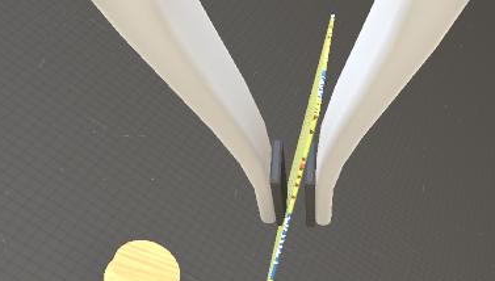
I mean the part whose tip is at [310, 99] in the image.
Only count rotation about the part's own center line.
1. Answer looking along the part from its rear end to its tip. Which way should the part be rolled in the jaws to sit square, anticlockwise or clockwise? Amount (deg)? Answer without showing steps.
14° anticlockwise
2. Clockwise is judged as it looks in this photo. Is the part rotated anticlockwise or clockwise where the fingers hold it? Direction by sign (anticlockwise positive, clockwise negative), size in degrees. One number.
-14
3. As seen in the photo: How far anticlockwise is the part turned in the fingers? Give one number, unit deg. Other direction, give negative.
-14
